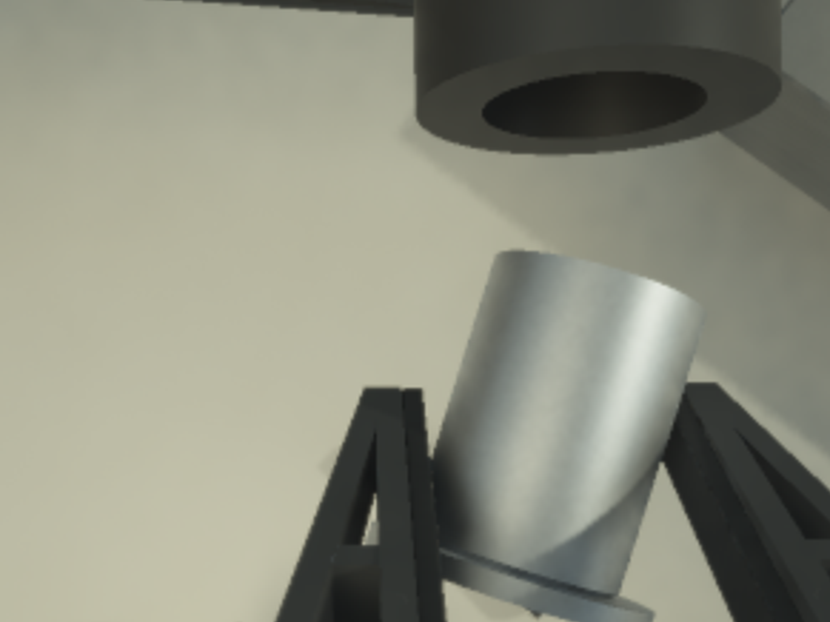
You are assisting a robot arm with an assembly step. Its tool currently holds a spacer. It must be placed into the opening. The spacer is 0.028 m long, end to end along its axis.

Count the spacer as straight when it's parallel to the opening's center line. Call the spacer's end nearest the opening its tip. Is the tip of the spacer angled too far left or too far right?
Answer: Too far right

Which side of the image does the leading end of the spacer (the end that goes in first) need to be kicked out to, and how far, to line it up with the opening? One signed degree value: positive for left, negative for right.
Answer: 18°

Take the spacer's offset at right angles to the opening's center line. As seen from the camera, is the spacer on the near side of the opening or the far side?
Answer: near

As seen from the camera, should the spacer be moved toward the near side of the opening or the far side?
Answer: far

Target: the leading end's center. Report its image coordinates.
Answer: [598, 287]

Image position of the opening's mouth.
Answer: [592, 108]

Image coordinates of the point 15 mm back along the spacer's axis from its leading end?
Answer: [548, 447]

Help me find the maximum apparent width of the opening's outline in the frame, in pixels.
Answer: 226

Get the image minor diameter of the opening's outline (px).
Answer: 65

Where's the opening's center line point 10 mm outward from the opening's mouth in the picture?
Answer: [593, 216]

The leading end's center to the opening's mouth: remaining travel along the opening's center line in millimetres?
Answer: 16.9 mm

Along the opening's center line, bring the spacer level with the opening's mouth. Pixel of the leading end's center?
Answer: [596, 99]

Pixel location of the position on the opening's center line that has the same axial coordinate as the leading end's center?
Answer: [594, 291]
